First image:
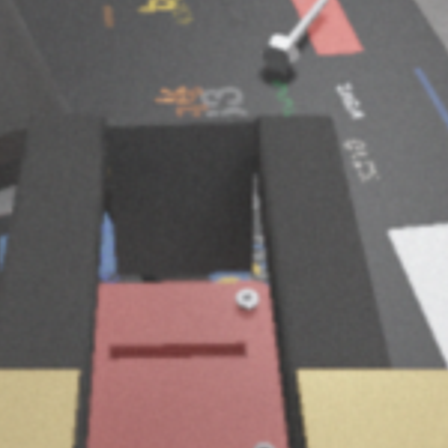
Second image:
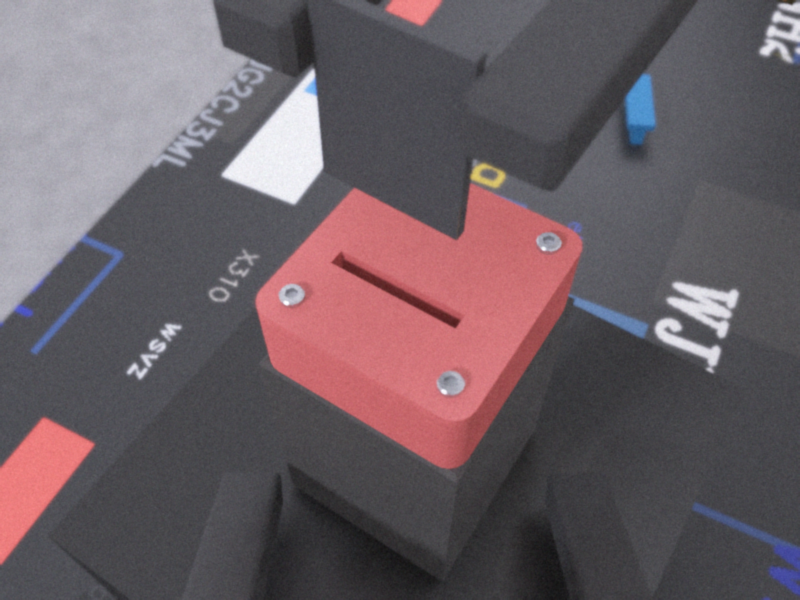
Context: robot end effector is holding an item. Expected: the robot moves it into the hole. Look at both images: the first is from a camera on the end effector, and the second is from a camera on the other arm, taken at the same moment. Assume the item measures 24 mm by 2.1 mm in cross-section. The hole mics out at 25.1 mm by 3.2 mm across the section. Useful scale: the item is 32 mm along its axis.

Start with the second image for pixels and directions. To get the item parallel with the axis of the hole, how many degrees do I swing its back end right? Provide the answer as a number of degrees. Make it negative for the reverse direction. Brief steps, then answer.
Bottom at [391, 201]
30 mm back along its center line: [393, 33]
If it were straight, that would be at [389, 31]
The difference has a component of 4.2 px right
At about 8.41 px/mm, that's 4.2 / 8.41 = 0.5 mm
Its back end leans asin(0.5 / 30) = 1° that way, so its bottom points left
Final answer: -1

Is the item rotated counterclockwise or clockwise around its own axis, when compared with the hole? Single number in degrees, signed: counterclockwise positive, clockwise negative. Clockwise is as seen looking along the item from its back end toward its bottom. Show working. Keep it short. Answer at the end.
Across its bottom, its midline runs from [327, 168] to [460, 237]
Matched to the hole, that would run from [326, 169] to [460, 236]
So it's rolled about 1° clockwise
Final answer: -1

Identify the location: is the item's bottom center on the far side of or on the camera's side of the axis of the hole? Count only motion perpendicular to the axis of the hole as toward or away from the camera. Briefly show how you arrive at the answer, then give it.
The second image: bottom at [391, 201], hole at [396, 288]
The first image: bottom at [184, 271], hole at [177, 350]
Let g be the gap along the axis, d the offset away from the second image's camera, and s the offset to the right in the second image
s ≈ -0.6 mm
In the second image it looks 13.0 mm out along the axis: 0.59 g + 0.81 d = 13.0
In the first image it looks 12.7 mm out along the axis: 0.67 g - 0.61 d - 0.42 s = 12.7
Solving: g = 20.0 mm, d = 1.5 mm
Final answer: far side

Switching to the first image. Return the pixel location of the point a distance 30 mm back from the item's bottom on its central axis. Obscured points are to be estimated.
[180, 130]

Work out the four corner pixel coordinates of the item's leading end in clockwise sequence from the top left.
[116, 268], [253, 264], [254, 273], [115, 277]

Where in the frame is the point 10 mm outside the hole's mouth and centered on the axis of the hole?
[177, 309]

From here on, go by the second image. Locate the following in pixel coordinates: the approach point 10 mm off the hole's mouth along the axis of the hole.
[396, 251]

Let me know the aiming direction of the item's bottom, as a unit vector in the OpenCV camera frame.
[-0.02, 0.57, 0.82]

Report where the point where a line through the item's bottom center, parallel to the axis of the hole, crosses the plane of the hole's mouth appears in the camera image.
[393, 280]

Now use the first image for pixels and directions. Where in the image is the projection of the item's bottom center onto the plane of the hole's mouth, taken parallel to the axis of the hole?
[185, 355]

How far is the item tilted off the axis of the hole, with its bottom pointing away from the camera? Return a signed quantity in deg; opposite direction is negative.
0
